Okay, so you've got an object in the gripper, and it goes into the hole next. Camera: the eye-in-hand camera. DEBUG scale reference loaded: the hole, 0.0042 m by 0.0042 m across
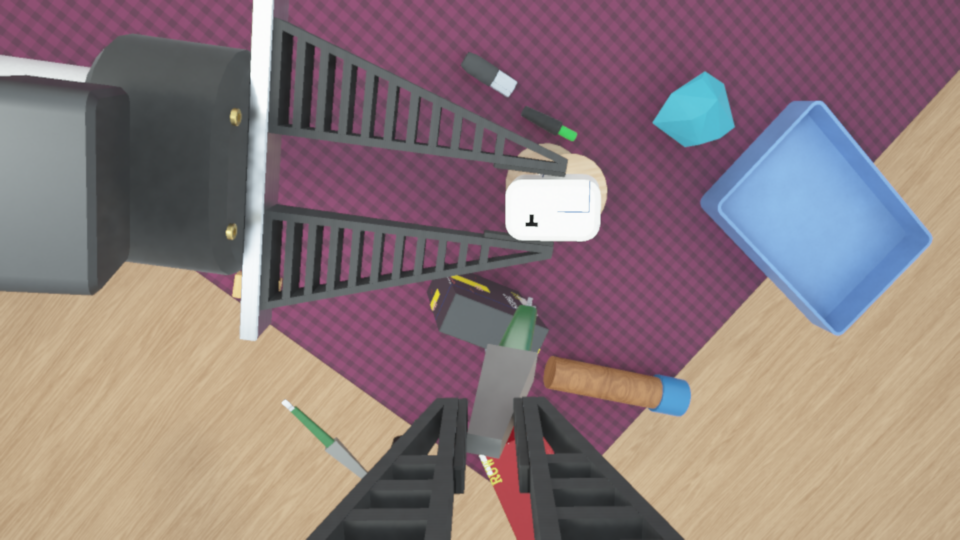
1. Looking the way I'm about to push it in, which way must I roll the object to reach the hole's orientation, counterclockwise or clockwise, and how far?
Counterclockwise, 8°.
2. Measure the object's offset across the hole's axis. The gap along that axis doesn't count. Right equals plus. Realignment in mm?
-1.1 mm
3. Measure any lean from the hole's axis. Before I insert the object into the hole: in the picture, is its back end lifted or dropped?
Lifted
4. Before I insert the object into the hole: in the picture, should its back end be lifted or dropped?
Dropped
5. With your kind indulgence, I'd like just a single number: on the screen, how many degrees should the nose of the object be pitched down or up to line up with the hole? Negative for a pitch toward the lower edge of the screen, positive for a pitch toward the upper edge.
+3°
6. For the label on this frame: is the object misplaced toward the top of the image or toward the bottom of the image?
Bottom
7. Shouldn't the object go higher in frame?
Yes
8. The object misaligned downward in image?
Yes
